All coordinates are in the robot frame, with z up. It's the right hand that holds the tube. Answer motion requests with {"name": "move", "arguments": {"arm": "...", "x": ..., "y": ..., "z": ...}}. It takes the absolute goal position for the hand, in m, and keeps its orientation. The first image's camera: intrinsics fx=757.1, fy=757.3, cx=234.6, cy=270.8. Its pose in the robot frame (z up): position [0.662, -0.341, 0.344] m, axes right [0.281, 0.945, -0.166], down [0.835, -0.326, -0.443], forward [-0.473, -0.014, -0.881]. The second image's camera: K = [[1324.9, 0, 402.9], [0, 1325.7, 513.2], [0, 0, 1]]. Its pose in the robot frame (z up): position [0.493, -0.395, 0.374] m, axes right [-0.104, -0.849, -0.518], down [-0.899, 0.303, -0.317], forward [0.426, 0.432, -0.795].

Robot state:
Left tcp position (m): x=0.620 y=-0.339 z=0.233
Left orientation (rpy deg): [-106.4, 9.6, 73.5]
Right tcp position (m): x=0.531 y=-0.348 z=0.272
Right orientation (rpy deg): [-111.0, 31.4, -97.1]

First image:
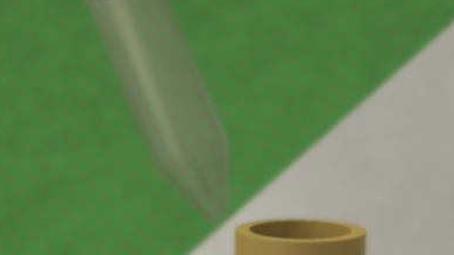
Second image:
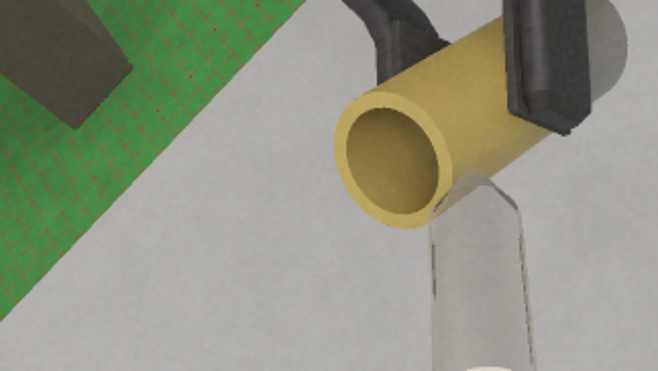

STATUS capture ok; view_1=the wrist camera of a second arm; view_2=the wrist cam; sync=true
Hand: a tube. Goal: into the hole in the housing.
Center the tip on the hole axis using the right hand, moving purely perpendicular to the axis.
{"name": "move", "arguments": {"arm": "right", "x": 0.538, "y": -0.337, "z": 0.274}}
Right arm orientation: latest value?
[-111.0, 31.4, -97.1]
